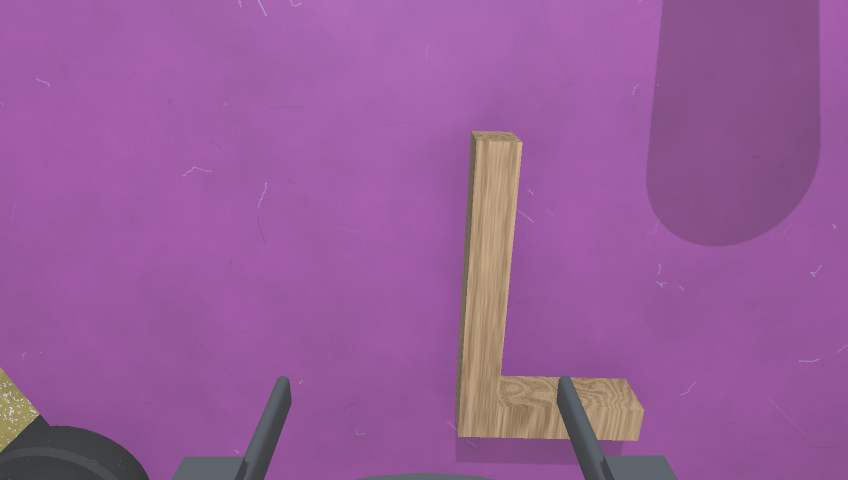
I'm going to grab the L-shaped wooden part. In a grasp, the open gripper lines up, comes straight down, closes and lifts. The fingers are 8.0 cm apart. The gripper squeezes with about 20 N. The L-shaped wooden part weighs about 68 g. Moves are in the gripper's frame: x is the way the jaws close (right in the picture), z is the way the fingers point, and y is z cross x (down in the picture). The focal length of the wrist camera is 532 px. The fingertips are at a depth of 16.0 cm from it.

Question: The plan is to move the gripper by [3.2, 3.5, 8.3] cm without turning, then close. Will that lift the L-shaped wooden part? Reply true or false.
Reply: false

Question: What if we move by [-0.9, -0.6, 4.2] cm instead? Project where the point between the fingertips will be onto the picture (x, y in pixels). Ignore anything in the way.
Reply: [399, 307]

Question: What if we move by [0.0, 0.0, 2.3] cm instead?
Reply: [424, 348]

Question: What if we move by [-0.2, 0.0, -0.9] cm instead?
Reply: [417, 409]
